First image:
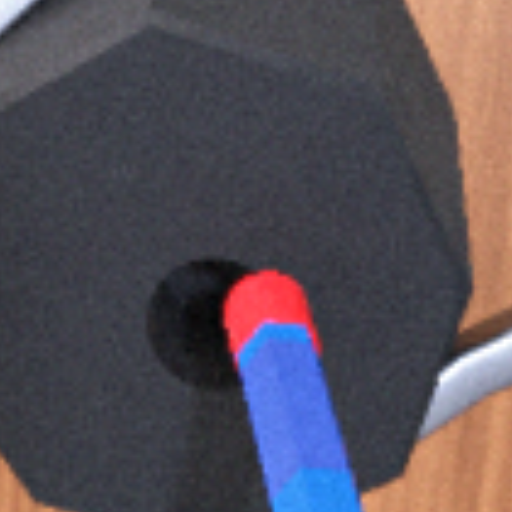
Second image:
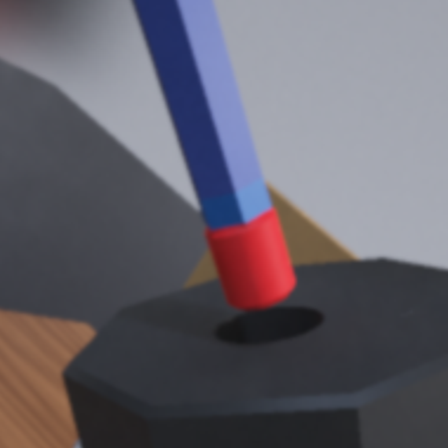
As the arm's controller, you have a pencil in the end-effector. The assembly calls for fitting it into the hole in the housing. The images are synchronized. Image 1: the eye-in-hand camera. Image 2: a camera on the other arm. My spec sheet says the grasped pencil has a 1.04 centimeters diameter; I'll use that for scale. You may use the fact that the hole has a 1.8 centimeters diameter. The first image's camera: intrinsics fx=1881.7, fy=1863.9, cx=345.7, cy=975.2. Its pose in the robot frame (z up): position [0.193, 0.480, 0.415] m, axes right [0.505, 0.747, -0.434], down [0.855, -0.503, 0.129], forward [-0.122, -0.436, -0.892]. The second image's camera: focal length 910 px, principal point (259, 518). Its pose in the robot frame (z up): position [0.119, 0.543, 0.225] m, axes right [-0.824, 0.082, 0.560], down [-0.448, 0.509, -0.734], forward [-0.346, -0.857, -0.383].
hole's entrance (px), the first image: (215, 326)
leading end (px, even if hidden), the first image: (265, 308)
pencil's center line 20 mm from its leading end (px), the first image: (286, 389)
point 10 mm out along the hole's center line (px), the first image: (210, 359)
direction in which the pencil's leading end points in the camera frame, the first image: [-0.15, -0.72, 0.68]
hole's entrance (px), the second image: (268, 324)
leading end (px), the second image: (262, 297)
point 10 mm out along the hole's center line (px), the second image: (259, 261)
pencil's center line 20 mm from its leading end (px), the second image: (220, 160)
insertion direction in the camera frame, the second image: [0.14, 0.86, 0.49]
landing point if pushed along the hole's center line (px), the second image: (268, 342)
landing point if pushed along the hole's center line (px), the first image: (267, 286)

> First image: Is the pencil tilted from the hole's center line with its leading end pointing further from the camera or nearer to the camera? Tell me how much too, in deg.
nearer, 2 deg

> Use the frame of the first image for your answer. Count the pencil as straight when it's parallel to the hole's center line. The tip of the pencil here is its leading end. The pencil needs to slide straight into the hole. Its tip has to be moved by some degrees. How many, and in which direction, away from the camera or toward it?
2 degrees, away from the camera.

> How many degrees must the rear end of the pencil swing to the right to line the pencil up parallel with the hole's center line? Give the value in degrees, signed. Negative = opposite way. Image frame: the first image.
-10

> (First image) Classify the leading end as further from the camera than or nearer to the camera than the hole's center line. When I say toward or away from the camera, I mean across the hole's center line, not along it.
nearer

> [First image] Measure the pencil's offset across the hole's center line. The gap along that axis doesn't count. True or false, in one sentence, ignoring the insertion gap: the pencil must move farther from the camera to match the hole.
True, it must move farther from the camera.
